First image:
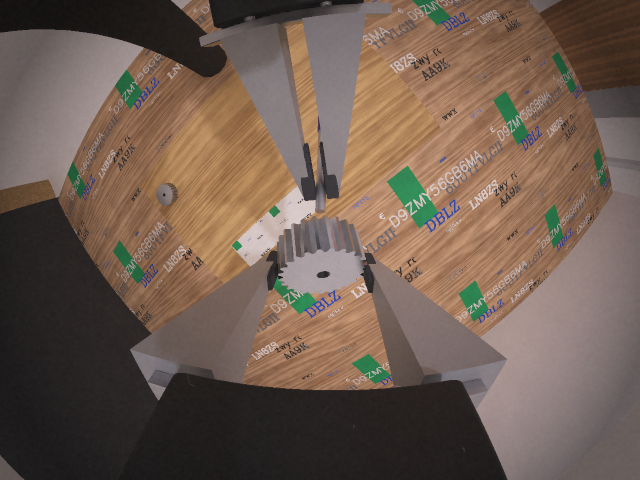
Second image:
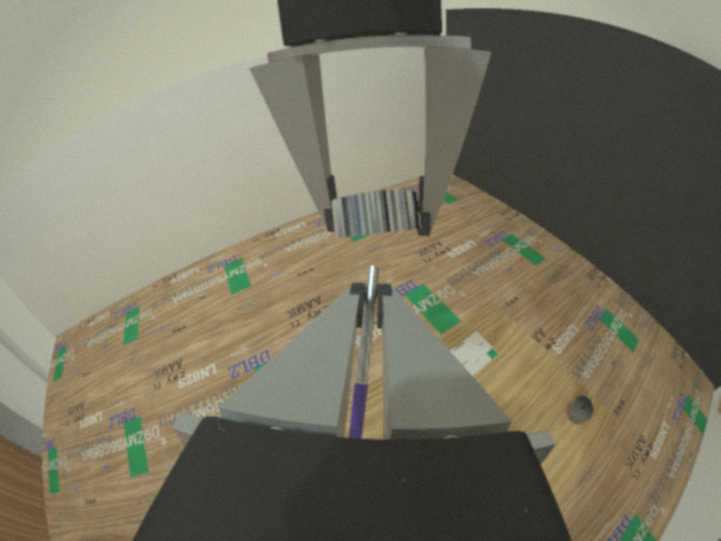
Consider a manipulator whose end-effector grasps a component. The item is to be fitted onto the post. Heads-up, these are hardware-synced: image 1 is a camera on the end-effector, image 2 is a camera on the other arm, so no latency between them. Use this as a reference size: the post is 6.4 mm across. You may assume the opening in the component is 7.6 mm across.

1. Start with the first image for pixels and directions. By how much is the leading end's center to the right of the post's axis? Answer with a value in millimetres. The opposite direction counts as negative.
-0.5
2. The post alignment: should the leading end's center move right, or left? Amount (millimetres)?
0.5 mm right
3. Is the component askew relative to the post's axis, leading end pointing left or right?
left
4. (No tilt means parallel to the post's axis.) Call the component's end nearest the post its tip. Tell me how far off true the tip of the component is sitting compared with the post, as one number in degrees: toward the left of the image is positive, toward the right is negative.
9°
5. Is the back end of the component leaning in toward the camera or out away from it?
toward
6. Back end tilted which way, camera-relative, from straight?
Toward the camera.
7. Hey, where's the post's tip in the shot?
(320, 211)
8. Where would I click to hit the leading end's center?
(318, 243)
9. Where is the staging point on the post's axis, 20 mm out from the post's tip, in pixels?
(319, 243)
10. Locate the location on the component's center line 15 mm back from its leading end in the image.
(321, 265)
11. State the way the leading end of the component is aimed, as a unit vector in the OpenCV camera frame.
[-0.13, -0.79, 0.60]
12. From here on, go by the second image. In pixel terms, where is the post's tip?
(373, 267)
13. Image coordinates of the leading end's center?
(378, 233)
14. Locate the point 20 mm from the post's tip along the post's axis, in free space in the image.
(376, 232)
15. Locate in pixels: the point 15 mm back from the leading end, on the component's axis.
(375, 207)
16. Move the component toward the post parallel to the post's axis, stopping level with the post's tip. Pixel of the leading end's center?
(374, 267)
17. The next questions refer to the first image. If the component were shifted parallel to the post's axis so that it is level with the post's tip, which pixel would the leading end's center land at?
(319, 212)
